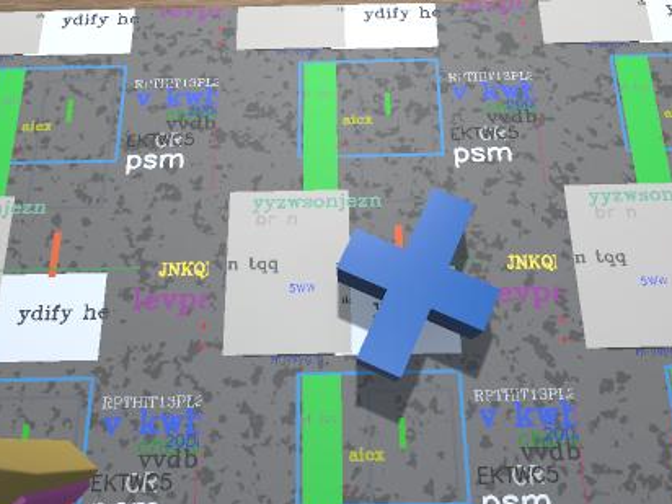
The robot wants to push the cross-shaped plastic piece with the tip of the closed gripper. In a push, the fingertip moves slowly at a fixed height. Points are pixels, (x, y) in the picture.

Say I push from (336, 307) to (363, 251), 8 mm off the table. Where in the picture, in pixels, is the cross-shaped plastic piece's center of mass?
(414, 285)

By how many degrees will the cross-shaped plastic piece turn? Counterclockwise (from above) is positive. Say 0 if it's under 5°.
-32
